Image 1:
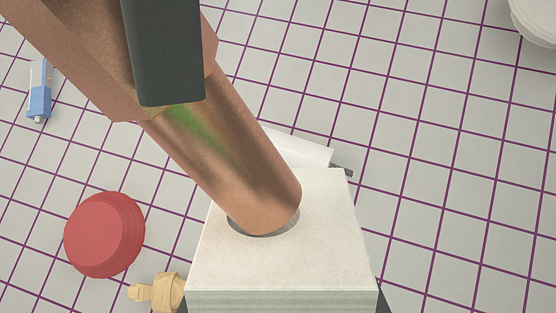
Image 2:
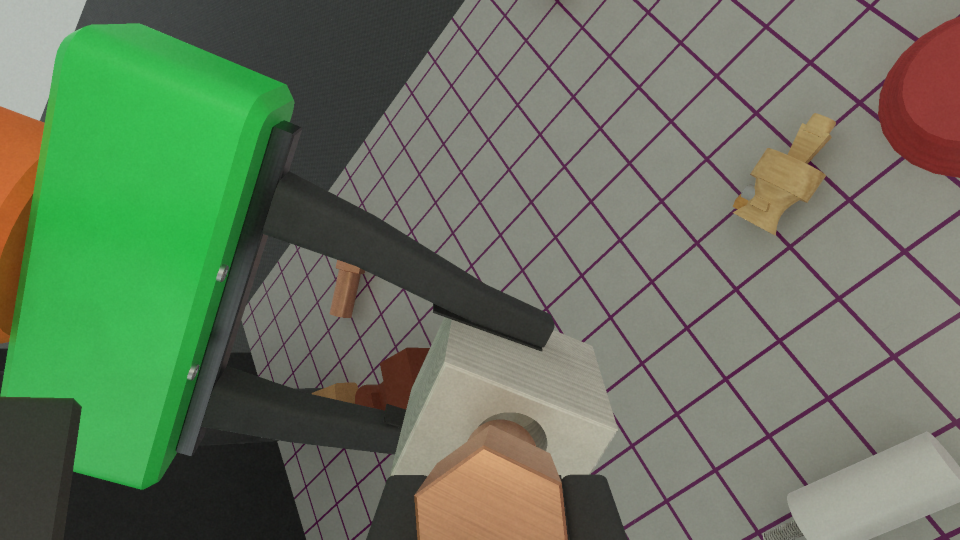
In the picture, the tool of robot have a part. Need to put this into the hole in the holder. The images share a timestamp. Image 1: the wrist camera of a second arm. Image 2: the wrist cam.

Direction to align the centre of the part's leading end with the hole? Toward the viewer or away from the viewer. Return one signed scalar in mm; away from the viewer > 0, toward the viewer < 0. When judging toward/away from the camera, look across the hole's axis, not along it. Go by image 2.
-1
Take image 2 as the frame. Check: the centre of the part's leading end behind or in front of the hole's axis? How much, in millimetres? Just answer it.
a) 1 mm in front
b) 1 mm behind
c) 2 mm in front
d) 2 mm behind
b
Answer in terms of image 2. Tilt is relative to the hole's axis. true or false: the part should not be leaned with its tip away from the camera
true
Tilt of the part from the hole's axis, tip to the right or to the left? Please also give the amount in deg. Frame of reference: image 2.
Right, 1°
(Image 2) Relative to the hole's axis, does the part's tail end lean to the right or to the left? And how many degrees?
Left, 1°
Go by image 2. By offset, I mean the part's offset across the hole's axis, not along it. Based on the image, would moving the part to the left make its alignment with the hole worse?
Yes
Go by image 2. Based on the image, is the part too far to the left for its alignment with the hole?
Yes
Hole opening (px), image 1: (263, 212)
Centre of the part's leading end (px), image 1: (268, 202)
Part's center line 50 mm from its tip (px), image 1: (143, 50)
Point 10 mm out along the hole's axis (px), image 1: (261, 183)
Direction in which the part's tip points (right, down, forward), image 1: [0.46, 0.66, 0.60]
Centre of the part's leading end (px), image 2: (500, 457)
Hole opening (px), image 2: (509, 443)
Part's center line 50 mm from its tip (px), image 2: (495, 500)
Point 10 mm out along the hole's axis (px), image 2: (510, 467)
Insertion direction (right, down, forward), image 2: [0.03, -0.36, 0.93]
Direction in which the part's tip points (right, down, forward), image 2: [0.05, 0.14, 0.99]
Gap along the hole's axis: 5 mm
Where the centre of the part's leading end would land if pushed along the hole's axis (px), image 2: (500, 445)
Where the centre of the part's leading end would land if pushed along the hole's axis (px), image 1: (268, 217)
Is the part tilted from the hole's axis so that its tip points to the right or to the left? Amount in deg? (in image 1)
Right, 27°
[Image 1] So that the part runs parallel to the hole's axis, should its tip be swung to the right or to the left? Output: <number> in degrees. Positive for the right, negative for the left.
-27
